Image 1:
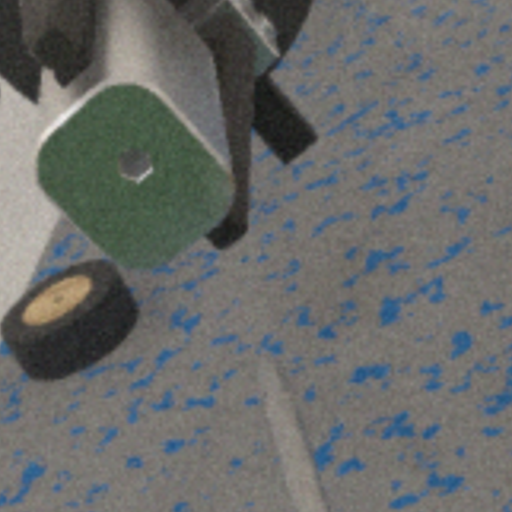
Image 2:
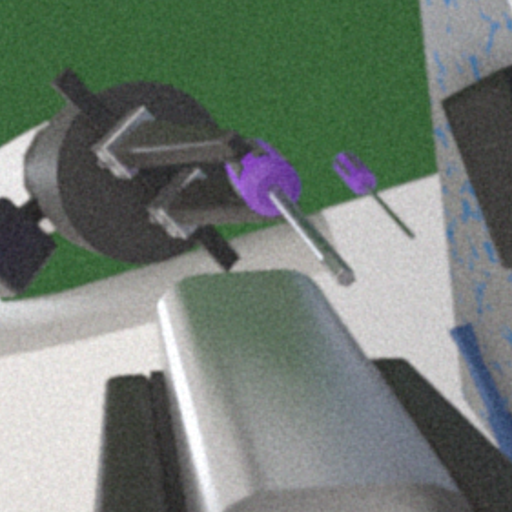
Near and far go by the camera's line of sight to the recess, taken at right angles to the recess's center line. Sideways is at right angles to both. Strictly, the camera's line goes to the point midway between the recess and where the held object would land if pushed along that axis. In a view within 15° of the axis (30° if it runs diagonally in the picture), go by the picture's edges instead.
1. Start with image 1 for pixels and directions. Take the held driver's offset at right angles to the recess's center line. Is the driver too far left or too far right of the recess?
right

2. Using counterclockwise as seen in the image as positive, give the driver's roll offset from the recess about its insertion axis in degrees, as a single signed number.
-15

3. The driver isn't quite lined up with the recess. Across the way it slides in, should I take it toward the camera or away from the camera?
toward

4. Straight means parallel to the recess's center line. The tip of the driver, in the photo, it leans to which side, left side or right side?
left

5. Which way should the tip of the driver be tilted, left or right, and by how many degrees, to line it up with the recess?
Right, 4 degrees
